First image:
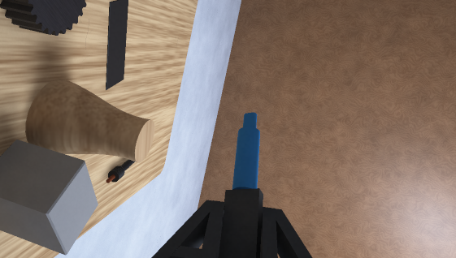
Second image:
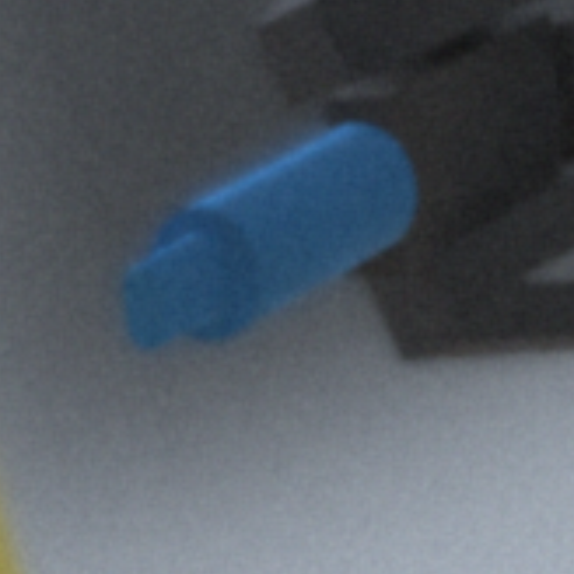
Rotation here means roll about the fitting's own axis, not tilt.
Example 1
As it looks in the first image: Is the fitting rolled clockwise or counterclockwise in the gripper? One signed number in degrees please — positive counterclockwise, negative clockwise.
21
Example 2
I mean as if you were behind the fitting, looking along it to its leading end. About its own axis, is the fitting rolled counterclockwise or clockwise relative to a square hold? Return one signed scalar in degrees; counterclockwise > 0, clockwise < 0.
21
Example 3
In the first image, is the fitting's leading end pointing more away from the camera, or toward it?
away
